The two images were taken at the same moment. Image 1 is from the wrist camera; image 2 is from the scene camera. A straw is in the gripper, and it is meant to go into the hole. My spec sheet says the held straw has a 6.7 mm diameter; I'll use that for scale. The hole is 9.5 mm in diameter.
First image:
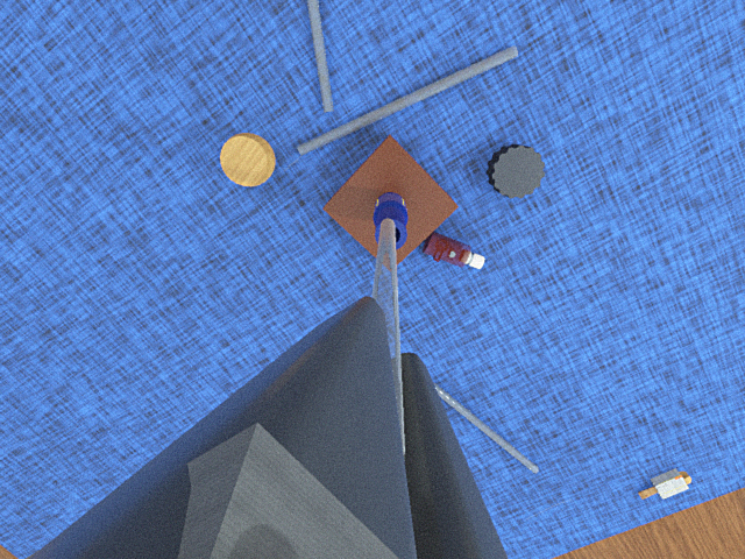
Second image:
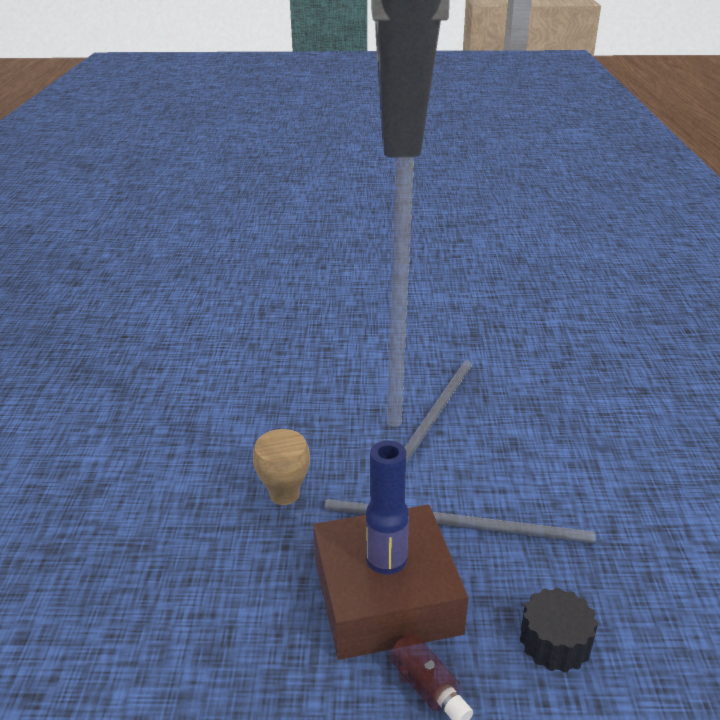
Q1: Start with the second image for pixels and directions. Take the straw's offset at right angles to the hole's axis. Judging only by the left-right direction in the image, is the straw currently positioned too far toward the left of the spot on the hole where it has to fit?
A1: No
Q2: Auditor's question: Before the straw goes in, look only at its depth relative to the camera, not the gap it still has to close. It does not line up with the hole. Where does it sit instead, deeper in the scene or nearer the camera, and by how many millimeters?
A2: Deeper in the scene, 7.4 mm
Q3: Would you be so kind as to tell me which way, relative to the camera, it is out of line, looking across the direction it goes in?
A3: Away from the camera
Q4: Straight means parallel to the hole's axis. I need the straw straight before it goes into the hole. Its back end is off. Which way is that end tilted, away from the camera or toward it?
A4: Away from the camera.
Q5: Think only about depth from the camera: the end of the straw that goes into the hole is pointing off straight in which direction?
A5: Toward the camera
